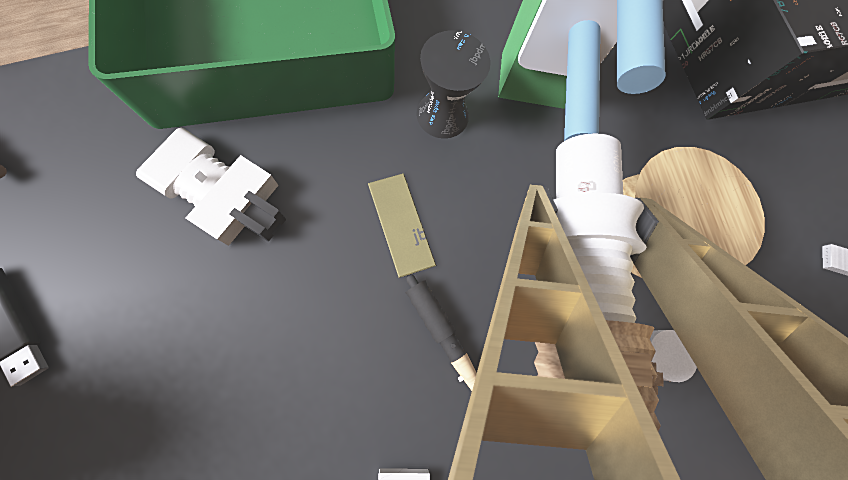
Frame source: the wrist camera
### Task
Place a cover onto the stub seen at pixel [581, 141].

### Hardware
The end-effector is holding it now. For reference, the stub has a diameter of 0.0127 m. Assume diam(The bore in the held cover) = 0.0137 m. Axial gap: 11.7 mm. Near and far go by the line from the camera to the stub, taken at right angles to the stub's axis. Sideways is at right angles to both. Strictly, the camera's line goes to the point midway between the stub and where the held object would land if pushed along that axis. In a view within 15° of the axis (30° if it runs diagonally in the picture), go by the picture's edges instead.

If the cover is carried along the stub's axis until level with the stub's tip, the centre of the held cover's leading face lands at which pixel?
[588, 120]

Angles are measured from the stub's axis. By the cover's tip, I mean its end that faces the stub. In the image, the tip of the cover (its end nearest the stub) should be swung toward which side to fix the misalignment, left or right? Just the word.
right

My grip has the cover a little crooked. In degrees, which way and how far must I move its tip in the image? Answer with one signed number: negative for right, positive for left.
-2°

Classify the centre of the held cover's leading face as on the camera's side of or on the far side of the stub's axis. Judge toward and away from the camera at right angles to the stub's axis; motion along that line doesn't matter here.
camera's side

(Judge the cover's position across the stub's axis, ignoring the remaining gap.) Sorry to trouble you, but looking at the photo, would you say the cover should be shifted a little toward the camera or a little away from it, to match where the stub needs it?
away

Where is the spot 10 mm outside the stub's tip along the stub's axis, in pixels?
[580, 164]

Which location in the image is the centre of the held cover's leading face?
[587, 149]
